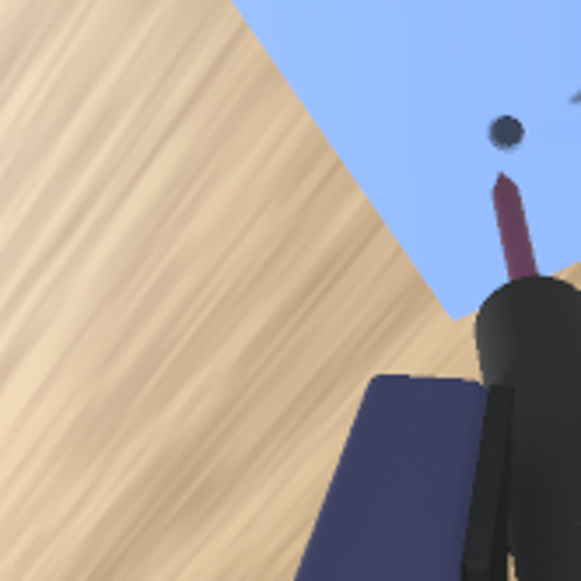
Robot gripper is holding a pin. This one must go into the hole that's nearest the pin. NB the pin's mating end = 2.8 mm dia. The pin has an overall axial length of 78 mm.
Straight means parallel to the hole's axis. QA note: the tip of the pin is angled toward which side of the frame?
Left
